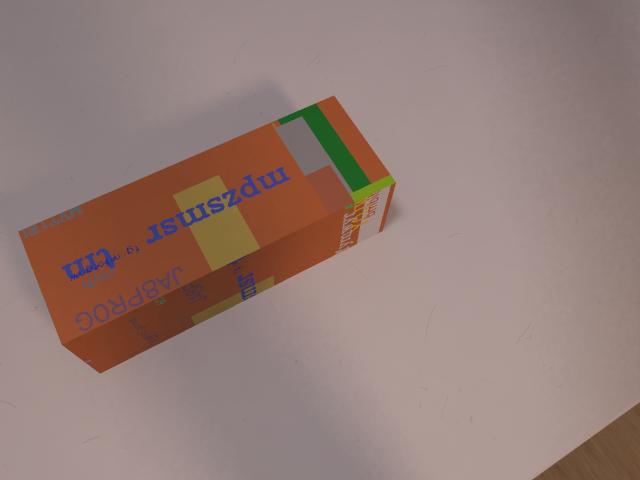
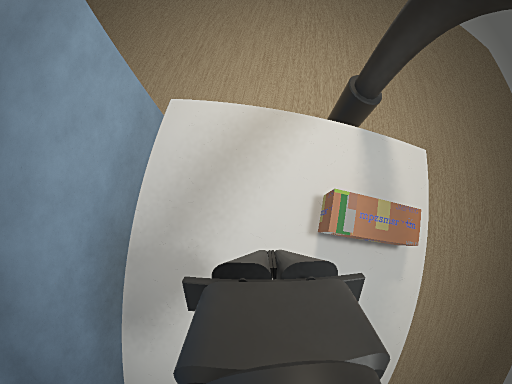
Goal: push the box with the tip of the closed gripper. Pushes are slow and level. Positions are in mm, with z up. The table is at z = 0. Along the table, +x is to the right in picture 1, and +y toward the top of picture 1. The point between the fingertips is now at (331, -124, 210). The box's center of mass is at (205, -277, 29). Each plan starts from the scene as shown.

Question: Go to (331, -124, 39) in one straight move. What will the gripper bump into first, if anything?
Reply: Nothing

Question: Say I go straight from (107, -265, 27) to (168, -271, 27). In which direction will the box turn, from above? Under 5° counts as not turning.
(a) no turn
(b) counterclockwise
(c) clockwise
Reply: b

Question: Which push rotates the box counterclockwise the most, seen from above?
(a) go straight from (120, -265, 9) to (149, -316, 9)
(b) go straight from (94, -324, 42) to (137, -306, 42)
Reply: (a)

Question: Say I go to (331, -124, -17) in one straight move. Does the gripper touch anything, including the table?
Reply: Yes
